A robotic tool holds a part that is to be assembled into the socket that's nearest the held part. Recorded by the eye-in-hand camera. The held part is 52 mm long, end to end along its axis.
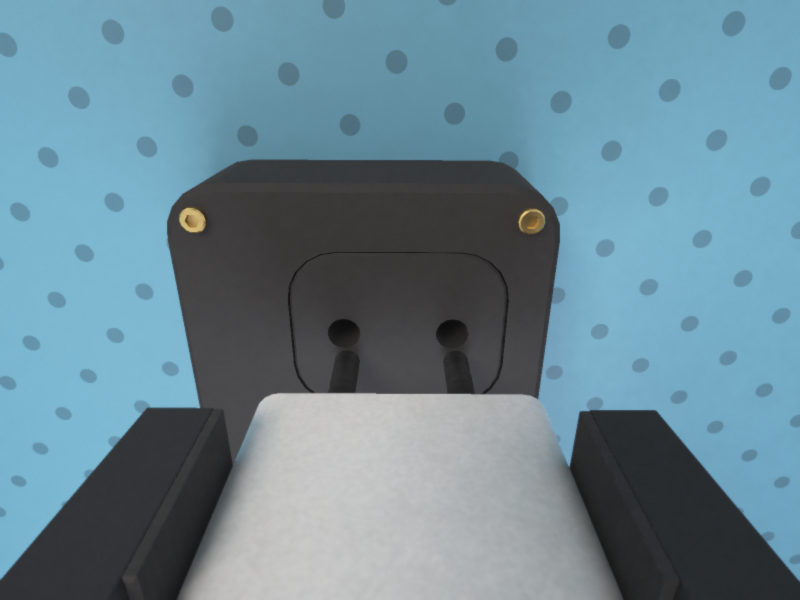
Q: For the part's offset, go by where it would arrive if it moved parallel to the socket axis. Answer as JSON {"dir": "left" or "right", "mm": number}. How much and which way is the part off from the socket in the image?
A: {"dir": "right", "mm": 0.6}

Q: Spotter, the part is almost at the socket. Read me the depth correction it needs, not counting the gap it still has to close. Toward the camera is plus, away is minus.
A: +4.4 mm
